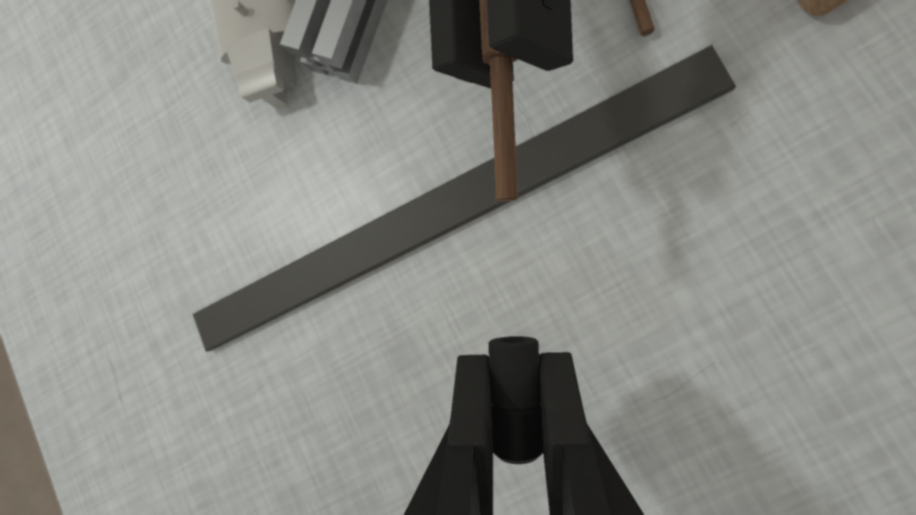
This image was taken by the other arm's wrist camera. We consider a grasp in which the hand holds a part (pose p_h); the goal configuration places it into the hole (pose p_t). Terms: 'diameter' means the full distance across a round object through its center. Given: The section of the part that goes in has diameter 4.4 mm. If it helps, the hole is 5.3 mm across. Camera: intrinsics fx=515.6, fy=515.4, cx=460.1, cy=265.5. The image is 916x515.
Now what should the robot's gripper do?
It's lined up and straight, so guide it straight in.

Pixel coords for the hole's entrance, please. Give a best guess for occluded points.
(513, 340)

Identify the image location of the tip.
(507, 200)

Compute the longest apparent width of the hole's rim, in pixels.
26

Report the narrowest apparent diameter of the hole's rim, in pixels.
5

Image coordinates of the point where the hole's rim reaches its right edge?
(526, 339)

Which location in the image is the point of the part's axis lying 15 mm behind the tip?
(503, 125)

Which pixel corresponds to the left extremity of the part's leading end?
(496, 201)

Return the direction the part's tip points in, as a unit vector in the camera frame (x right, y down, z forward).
[0.05, 1.00, 0.03]

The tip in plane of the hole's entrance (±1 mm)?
No

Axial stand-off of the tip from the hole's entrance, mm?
28.4 mm

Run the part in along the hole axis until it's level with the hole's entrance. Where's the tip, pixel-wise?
(513, 340)
